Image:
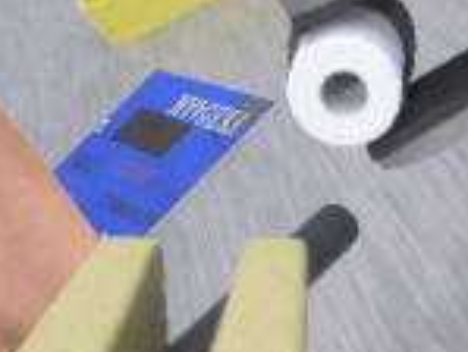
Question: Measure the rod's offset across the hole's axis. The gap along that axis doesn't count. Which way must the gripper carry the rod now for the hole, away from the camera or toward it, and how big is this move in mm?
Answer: Toward the camera, 12.2 mm.

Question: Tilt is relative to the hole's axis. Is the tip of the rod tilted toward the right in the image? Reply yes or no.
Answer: yes

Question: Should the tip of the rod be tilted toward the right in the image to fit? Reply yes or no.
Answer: no
